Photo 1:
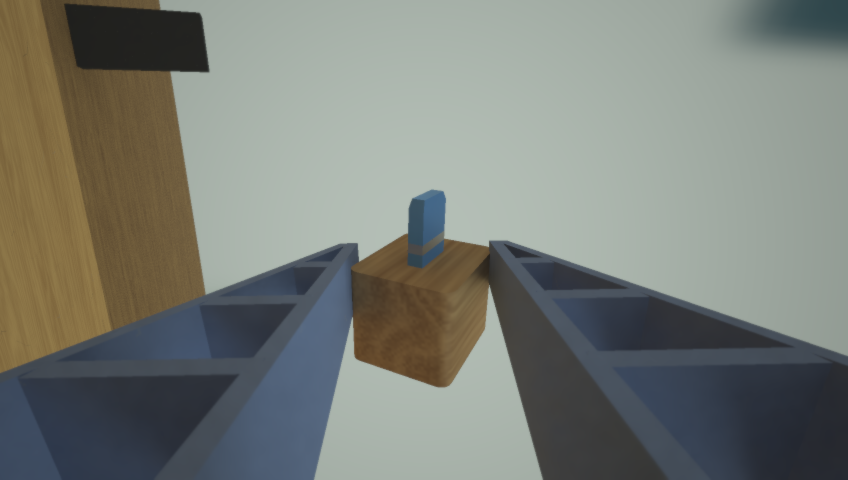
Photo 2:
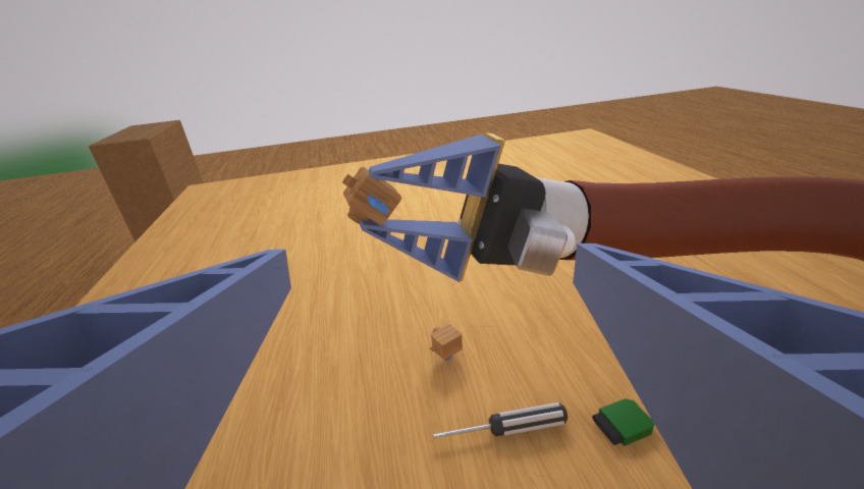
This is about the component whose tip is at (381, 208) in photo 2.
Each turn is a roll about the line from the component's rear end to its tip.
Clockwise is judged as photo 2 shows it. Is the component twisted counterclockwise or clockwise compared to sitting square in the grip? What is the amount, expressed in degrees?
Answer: clockwise, 26°
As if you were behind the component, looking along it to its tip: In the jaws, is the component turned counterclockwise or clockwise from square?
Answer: counterclockwise
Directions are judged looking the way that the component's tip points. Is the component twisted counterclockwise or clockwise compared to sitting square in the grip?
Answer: counterclockwise
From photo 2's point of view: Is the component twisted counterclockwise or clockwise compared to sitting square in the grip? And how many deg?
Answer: clockwise, 26°
